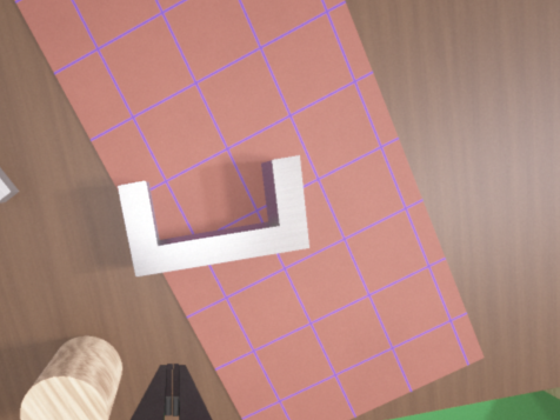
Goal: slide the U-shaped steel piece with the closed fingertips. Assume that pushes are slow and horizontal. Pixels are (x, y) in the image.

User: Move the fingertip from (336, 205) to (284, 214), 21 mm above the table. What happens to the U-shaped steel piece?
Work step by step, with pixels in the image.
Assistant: In the image, it goes mostly left.
The center of mass is at (215, 227).
The push's line passes through the center of mass.
Pushing left, through the center of mass, slides it with almost no turn.
Answer: It slides along with almost no turn.
